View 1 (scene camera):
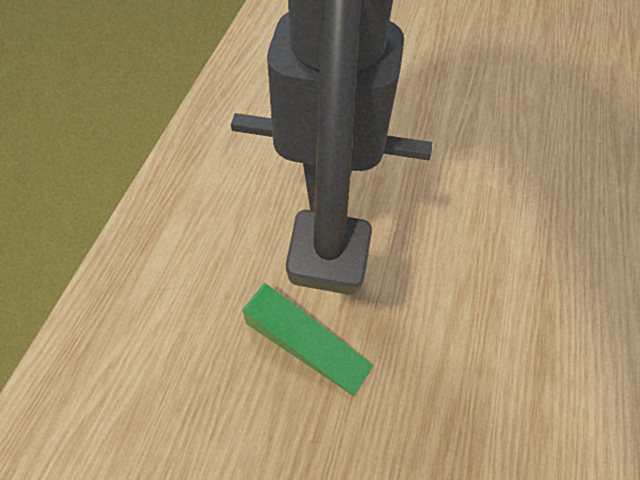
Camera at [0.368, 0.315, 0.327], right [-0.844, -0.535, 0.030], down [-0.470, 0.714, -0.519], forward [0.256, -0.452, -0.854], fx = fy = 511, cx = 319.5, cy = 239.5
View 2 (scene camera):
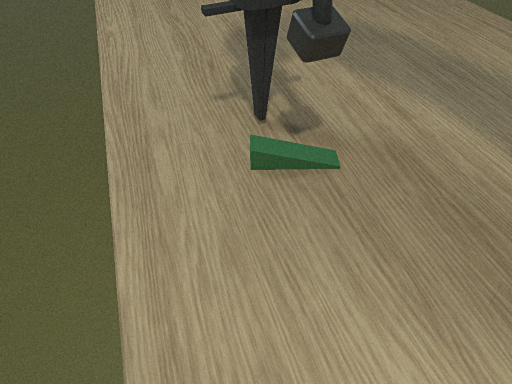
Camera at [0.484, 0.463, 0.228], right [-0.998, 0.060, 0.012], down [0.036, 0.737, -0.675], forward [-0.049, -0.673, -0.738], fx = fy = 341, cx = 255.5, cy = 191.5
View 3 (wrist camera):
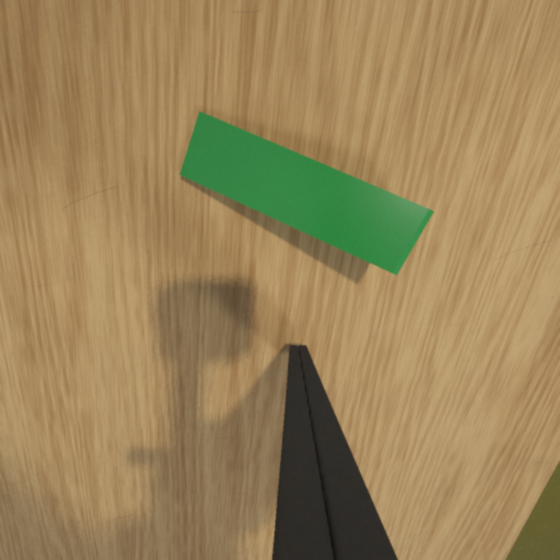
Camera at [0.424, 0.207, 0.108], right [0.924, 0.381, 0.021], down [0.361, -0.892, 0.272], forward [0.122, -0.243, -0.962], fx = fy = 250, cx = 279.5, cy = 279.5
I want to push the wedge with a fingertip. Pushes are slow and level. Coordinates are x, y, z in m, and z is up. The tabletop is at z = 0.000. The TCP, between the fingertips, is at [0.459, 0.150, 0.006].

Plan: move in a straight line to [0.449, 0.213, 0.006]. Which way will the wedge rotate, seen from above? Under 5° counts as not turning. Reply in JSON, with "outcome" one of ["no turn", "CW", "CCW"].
{"outcome": "CCW"}
